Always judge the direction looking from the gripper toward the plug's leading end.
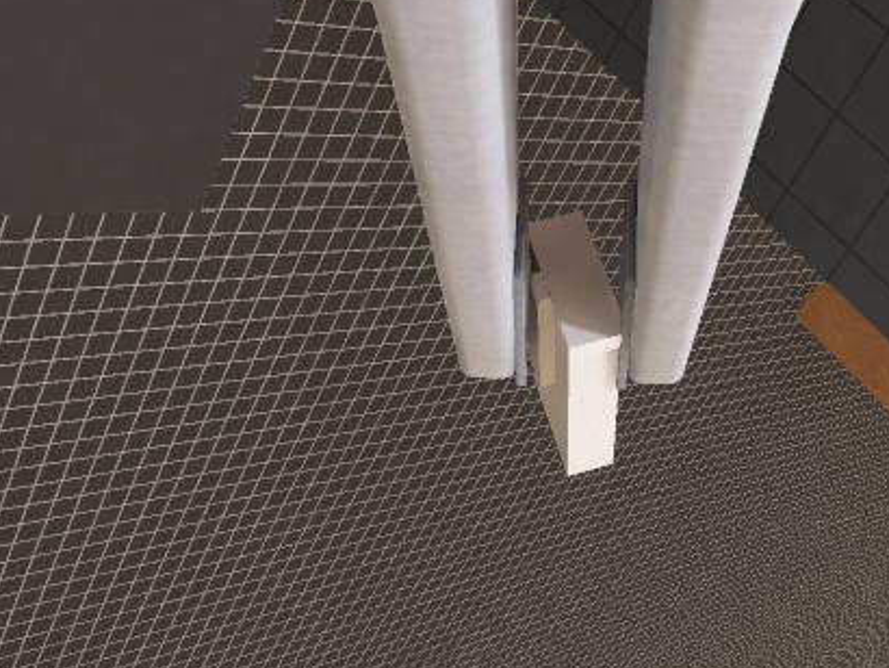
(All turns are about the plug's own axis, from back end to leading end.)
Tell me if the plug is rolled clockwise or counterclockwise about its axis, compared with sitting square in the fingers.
Counterclockwise
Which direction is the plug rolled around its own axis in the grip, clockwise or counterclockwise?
Counterclockwise
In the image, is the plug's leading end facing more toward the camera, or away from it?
Away
